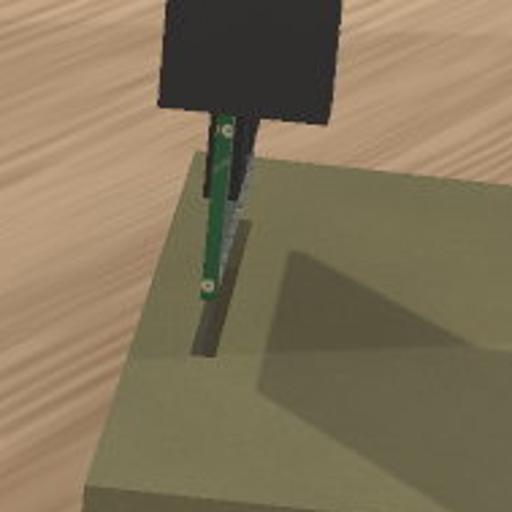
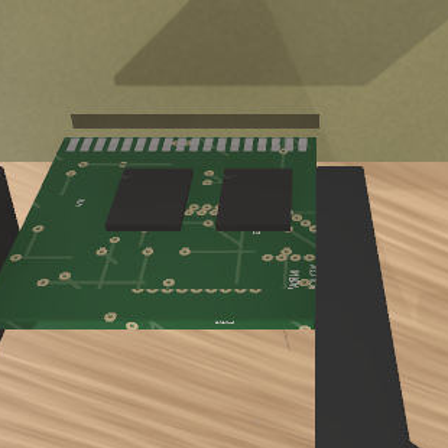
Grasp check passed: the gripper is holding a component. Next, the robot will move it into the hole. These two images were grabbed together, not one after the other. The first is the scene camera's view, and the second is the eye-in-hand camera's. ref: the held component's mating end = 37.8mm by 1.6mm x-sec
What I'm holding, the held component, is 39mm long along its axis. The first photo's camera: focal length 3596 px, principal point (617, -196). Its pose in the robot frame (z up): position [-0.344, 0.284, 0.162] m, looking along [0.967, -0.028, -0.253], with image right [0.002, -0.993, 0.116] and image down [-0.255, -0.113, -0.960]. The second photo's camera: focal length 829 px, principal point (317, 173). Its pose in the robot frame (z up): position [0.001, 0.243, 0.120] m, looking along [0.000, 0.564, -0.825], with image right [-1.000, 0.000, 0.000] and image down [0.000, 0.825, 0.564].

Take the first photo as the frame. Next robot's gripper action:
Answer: It's lined up and straight, so push it straight in.
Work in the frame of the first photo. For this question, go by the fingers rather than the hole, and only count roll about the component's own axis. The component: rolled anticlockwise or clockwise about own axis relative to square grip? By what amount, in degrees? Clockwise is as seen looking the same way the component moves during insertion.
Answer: 0°
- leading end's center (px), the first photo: (227, 233)
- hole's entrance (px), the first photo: (222, 284)
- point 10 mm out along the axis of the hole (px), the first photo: (230, 198)
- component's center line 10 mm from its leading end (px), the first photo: (235, 147)
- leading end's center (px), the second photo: (190, 141)
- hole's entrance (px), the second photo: (195, 121)
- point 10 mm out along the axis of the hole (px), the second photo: (187, 156)
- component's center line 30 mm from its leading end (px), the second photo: (159, 273)
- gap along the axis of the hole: 6.0 mm
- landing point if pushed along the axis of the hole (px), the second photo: (195, 121)
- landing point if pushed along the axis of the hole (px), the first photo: (222, 284)
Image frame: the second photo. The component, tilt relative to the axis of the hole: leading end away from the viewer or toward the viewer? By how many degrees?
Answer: 0°
